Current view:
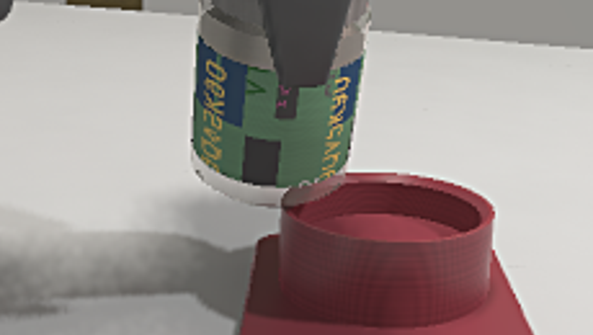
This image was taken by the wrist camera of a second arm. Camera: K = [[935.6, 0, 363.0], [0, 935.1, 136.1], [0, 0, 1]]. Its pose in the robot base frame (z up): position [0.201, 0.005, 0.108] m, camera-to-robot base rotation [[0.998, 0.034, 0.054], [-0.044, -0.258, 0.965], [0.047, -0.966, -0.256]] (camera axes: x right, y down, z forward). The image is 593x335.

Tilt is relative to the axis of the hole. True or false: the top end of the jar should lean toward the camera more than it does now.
False

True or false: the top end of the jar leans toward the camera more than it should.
True

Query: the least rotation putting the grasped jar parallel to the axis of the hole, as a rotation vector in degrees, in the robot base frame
[-16, -5, 0]

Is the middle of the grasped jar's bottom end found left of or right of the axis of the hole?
left

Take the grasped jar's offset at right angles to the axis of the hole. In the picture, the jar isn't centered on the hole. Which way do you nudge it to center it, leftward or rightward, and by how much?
Rightward, 33.1 mm

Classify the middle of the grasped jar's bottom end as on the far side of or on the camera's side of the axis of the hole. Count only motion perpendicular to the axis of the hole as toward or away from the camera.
far side

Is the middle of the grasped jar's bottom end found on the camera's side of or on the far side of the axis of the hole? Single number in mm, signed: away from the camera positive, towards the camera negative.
10.0

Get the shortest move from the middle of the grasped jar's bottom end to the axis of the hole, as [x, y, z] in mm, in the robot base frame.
[33.0, -10.6, 0.0]

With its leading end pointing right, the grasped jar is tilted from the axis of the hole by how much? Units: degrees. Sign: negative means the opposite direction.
-5

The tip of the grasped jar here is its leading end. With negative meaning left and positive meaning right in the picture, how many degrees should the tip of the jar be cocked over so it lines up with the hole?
5°

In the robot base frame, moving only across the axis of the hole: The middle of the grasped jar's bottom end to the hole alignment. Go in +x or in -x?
+x
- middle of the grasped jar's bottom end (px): [269, 165]
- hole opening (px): [387, 203]
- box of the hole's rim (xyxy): [293, 175, 482, 237]
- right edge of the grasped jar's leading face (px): [338, 173]
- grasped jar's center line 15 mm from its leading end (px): [273, 119]
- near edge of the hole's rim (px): [392, 237]
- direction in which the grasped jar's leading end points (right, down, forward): [-0.14, 0.85, 0.51]
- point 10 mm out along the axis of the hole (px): [389, 168]
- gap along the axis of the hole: 6.6 mm
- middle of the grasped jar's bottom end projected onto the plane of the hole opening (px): [268, 187]
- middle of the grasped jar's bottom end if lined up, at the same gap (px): [388, 180]
